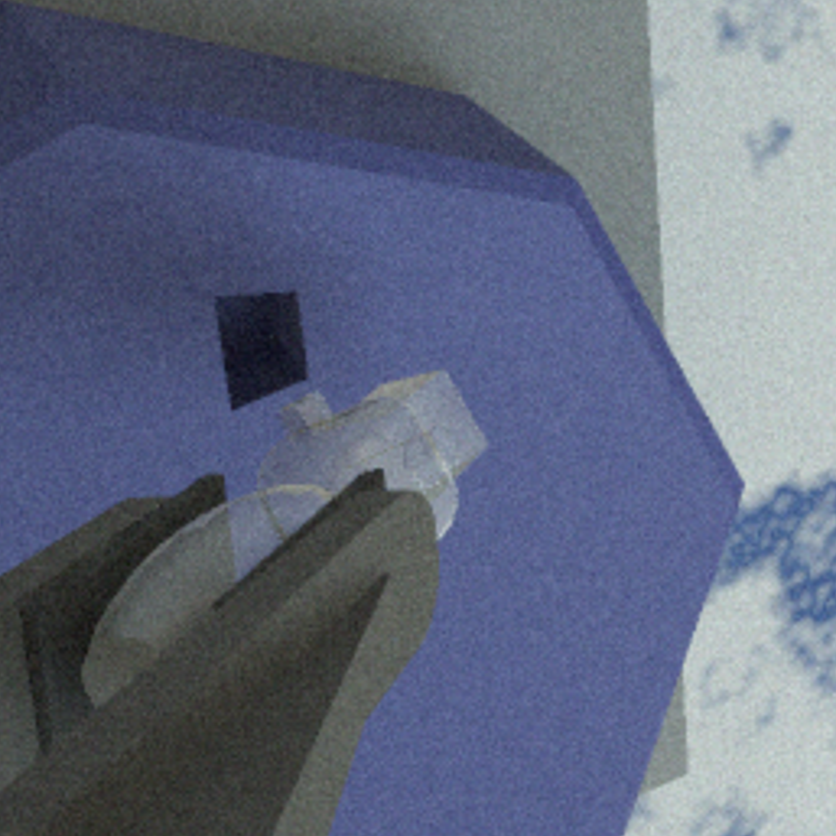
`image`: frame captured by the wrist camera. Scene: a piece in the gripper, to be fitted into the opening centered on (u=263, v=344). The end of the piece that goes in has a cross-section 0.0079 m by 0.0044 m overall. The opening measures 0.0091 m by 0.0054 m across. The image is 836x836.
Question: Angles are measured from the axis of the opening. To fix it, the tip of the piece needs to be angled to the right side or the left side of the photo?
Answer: It needs to be angled to the left side.
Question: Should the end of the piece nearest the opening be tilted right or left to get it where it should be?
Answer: left
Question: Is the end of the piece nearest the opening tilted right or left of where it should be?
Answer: right
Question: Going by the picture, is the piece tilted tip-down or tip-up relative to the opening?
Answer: tip-down
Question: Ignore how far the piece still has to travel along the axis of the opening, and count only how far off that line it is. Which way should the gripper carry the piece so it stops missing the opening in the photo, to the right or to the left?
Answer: It should carry it to the left.
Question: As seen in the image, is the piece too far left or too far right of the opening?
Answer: Too far right
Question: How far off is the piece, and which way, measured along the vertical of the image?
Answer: 4.1 mm toward the bottom
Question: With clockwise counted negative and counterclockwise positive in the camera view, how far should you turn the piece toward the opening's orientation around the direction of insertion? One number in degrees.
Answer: -24°
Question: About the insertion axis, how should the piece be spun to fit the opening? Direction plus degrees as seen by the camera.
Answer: CW 24°
